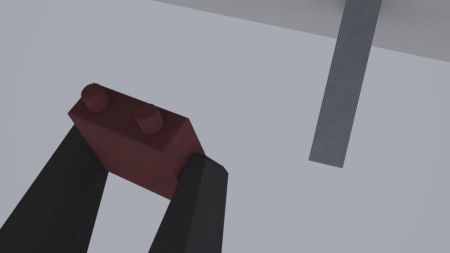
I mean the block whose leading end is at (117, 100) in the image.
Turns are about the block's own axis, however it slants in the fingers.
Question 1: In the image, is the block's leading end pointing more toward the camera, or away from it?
Toward

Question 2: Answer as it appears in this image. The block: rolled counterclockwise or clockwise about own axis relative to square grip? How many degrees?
6° clockwise

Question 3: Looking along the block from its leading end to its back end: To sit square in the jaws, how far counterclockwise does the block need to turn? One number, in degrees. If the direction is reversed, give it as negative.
+6

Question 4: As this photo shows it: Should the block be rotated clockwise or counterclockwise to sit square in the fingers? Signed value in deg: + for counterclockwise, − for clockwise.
+6

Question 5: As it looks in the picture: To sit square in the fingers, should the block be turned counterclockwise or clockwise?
Counterclockwise
